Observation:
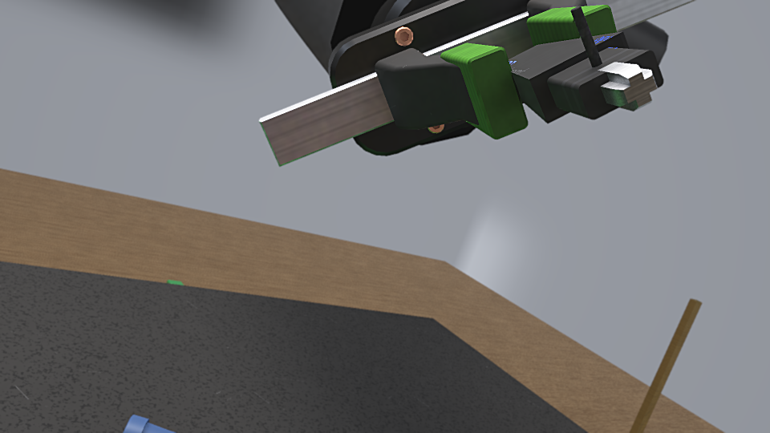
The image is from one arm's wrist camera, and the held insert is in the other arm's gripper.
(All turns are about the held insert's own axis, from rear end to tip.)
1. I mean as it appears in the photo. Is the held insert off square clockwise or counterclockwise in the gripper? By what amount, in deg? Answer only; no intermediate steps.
Counterclockwise, 5°
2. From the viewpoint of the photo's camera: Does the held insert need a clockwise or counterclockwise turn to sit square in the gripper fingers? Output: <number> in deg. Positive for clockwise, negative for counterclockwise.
5
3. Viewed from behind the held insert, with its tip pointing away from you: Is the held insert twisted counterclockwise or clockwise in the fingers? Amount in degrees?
Clockwise, 5°
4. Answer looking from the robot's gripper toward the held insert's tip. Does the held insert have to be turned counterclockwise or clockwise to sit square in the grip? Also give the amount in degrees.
Counterclockwise, 5°
